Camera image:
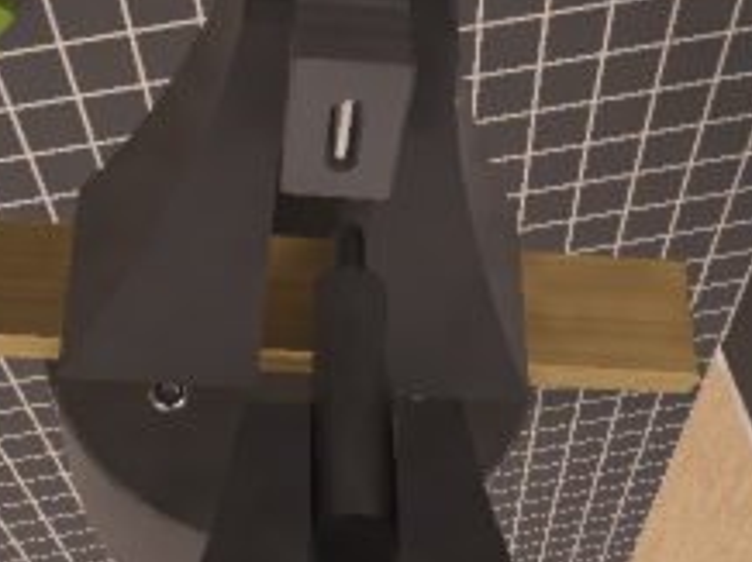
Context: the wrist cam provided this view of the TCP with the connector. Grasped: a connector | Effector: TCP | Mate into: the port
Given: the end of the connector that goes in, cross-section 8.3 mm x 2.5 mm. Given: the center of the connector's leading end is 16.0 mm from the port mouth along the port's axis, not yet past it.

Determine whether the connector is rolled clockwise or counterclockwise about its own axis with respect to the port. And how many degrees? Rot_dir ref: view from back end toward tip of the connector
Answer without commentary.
7.4 degrees counterclockwise
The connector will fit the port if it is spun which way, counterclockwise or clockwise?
clockwise
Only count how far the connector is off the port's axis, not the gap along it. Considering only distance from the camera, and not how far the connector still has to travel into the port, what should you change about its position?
Move it farther from the camera
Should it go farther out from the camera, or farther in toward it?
Farther out from the camera, 2.4 mm.
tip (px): [349, 255]
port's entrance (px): [344, 136]
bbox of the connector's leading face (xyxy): [332, 220, 364, 287]
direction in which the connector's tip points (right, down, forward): [0.01, -0.84, 0.54]
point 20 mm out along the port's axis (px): [347, 313]
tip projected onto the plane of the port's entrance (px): [346, 116]
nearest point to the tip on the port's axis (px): [346, 274]
